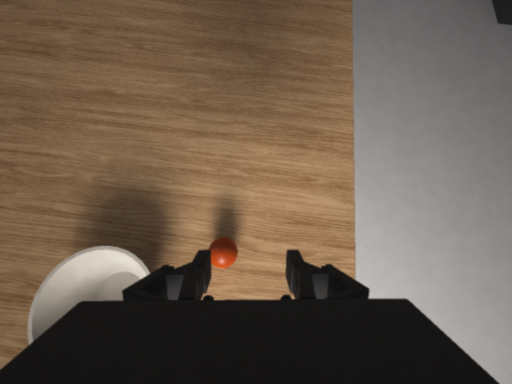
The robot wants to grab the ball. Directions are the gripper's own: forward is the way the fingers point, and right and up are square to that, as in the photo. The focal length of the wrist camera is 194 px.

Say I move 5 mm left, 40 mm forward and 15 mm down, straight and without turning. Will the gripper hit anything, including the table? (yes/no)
no

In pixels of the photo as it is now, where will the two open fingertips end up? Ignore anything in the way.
(215, 255) and (272, 254)

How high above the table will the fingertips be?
44 mm
